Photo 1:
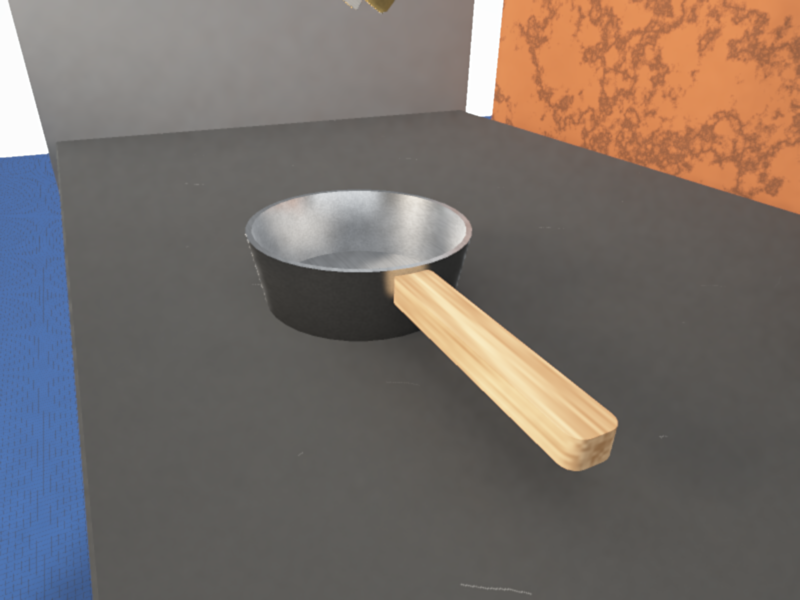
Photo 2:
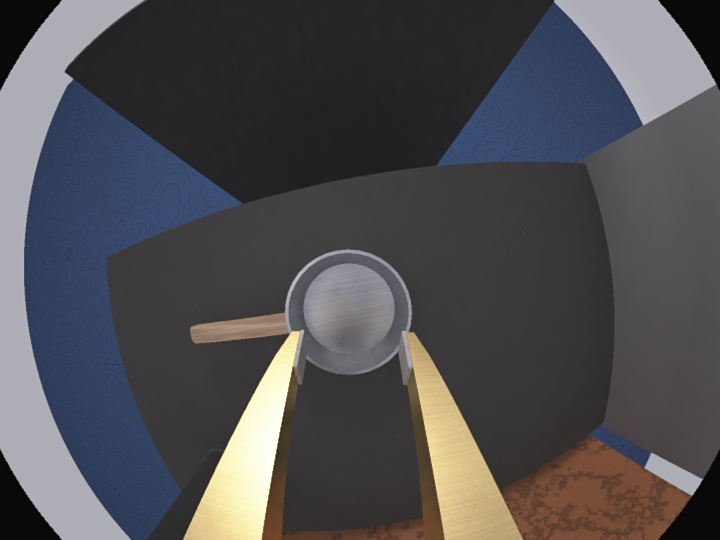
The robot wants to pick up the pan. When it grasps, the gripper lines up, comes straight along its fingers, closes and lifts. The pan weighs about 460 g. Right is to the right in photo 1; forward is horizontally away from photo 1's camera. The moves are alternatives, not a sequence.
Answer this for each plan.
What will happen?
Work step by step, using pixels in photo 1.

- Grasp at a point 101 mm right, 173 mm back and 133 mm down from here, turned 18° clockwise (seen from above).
Open fingertips: (633, 493) and (588, 389)
Their height above the table: 32 mm
Way in: clear.
The fingers overlap it by 8 mm from their tips.
They meet a corner or a slope.
That's too steep for friction to hold.
Answer: It slips out as the fingers close.

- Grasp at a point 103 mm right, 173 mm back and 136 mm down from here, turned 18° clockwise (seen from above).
Open fingertips: (637, 499) and (591, 394)
Their height above the table: 30 mm
Way in: clear.
The fingers overlap it by 9 mm from their tips.
They meet a corner or a slope.
That's too steep for friction to hold.
Answer: It slips out as the fingers close.
